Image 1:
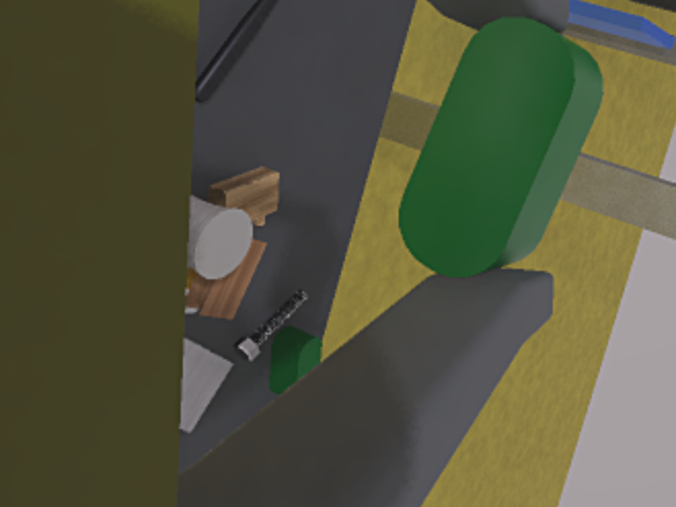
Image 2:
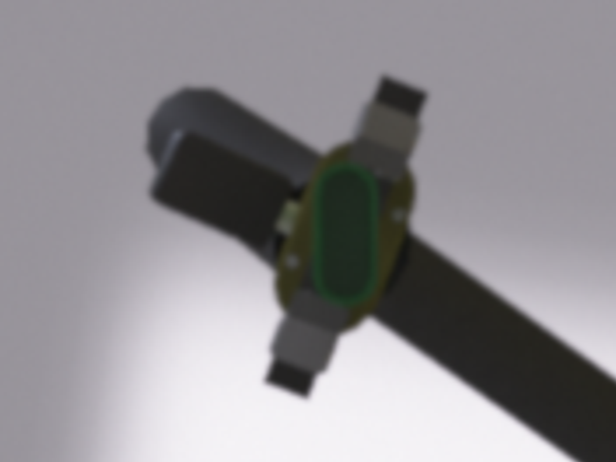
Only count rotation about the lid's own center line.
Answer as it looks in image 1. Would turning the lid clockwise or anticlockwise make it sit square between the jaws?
Anticlockwise
